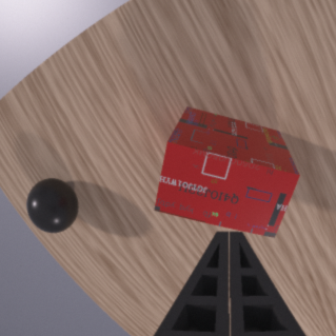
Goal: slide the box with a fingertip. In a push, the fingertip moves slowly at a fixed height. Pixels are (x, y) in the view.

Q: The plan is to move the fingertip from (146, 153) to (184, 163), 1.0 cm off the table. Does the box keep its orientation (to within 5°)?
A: No.
